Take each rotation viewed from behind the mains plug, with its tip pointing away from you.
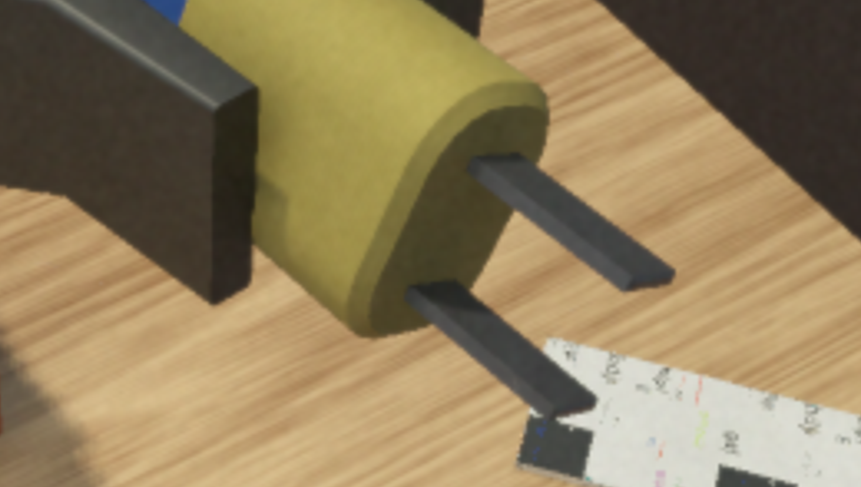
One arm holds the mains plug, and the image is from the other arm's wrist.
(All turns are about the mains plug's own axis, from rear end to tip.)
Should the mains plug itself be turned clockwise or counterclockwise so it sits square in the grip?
clockwise
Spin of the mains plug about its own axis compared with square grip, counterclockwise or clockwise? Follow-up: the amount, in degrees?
25° counterclockwise
